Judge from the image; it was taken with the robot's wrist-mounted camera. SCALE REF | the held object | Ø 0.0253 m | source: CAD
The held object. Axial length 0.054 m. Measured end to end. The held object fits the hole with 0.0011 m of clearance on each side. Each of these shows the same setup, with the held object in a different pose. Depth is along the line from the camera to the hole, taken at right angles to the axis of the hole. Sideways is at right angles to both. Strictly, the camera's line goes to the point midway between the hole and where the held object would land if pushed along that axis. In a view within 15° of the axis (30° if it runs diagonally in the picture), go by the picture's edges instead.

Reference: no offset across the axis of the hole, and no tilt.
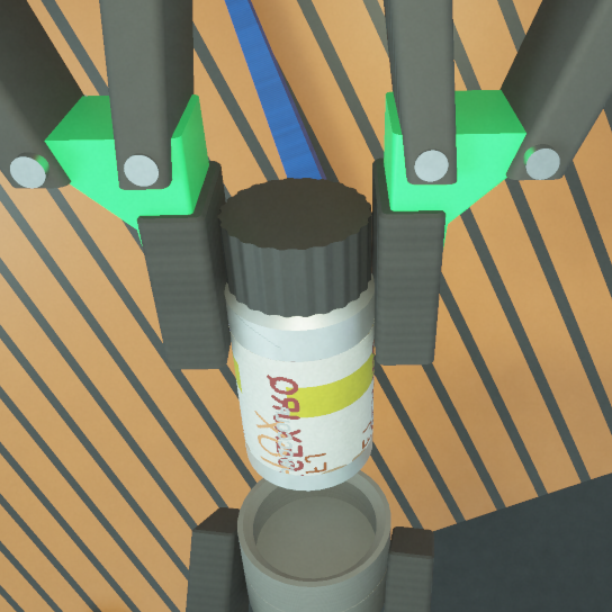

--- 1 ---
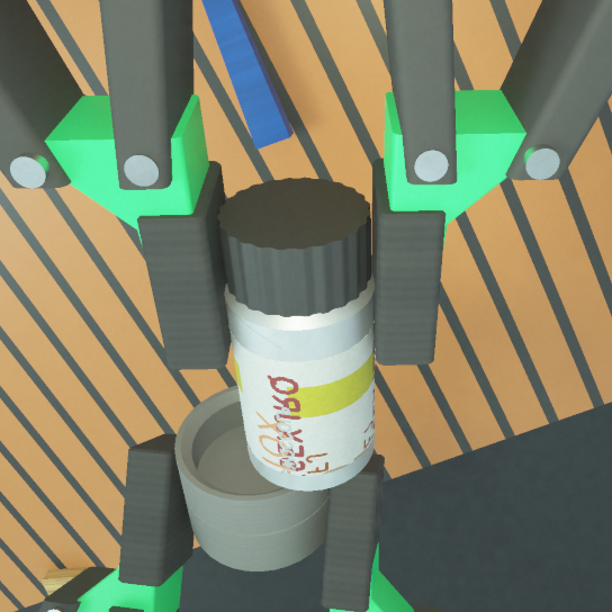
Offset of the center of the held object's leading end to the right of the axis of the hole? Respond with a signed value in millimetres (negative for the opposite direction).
11.2

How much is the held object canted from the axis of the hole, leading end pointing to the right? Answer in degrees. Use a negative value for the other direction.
0
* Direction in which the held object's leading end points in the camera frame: [0.02, 0.81, 0.59]

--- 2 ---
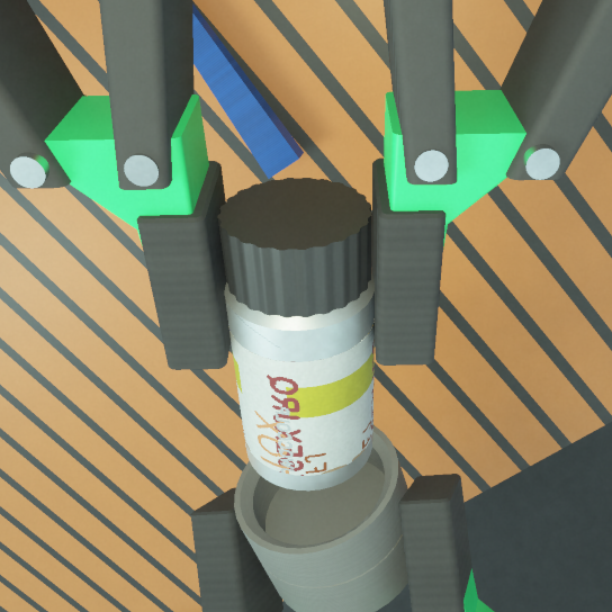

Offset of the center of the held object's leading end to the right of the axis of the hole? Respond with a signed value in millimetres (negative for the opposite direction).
1.6

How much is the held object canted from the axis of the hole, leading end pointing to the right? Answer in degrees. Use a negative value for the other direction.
-13
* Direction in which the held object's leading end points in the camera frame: [0.01, 0.81, 0.59]

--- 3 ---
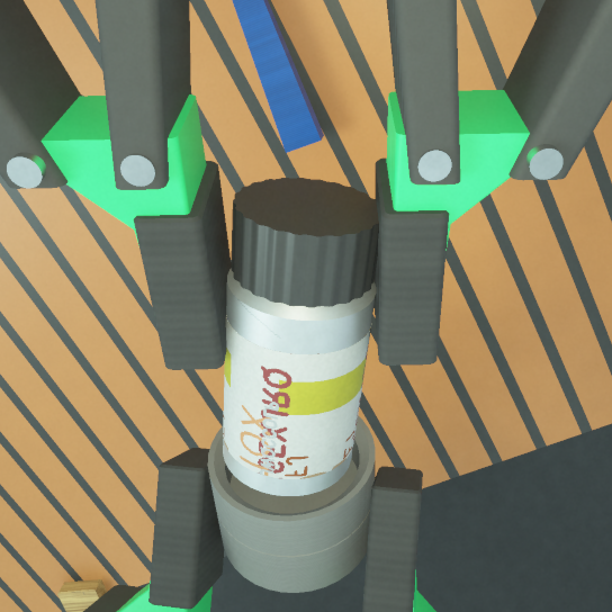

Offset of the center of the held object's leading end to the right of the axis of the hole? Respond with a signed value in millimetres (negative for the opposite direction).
-1.1

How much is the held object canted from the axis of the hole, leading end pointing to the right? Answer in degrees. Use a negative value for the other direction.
-8
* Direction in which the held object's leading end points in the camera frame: [-0.11, 0.85, 0.51]

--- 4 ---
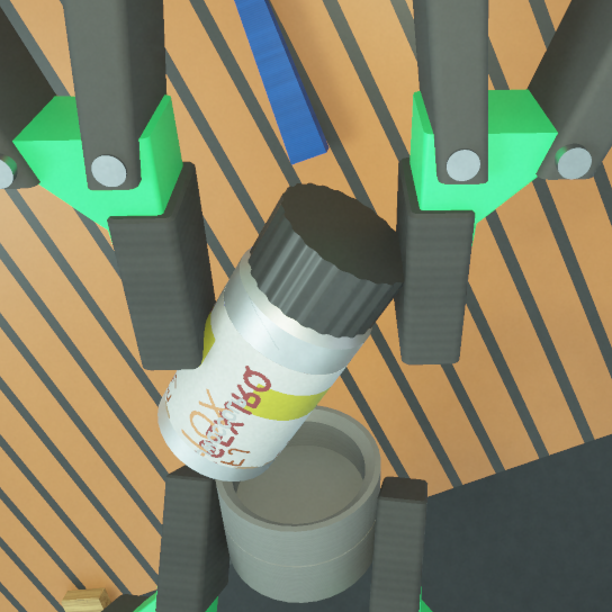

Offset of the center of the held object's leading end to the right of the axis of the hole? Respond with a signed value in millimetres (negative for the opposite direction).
-15.6

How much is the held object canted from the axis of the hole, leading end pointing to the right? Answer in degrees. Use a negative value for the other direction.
-29
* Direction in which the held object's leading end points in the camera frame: [-0.50, 0.69, 0.53]

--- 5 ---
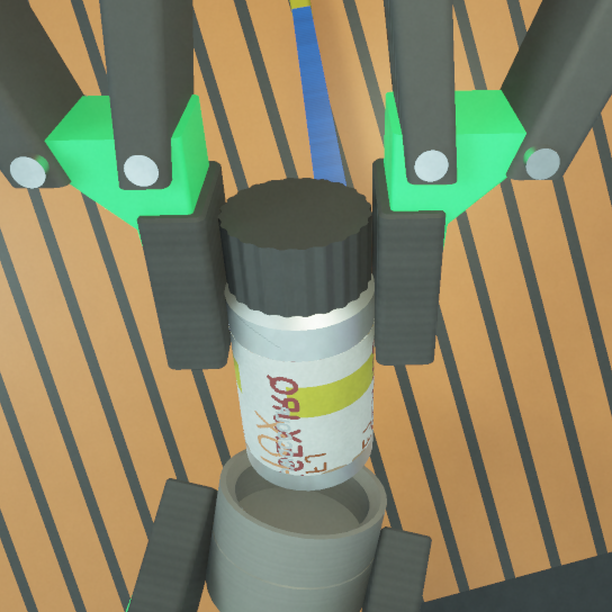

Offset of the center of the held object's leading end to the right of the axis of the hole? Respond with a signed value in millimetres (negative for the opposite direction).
-0.3

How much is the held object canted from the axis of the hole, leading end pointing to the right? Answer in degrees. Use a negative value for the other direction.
10
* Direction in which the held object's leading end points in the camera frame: [0.01, 0.81, 0.59]

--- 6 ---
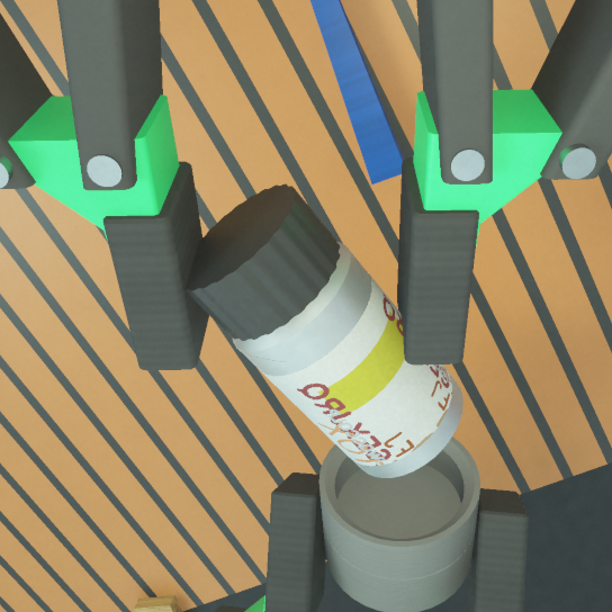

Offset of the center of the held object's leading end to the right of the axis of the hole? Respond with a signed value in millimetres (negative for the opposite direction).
2.4

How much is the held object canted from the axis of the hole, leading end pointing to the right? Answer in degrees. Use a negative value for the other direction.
33
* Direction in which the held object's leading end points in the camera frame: [0.57, 0.66, 0.50]

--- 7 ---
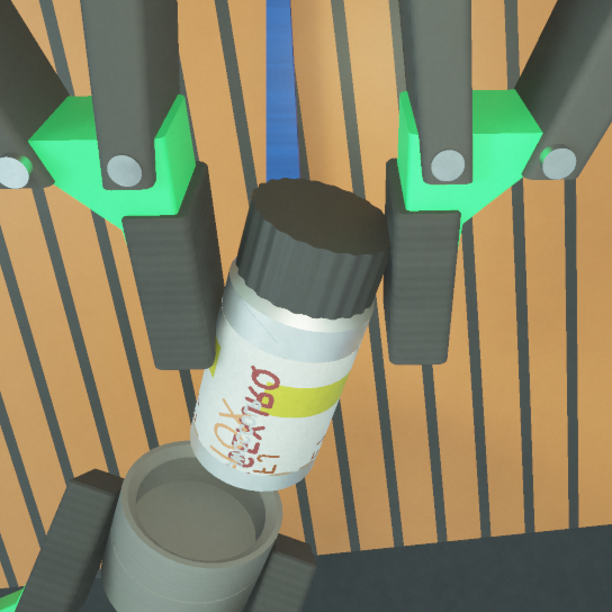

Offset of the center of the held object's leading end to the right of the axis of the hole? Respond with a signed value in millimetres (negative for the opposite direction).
5.3

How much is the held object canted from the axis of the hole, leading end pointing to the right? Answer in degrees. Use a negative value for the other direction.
3
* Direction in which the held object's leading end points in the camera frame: [-0.30, 0.79, 0.53]
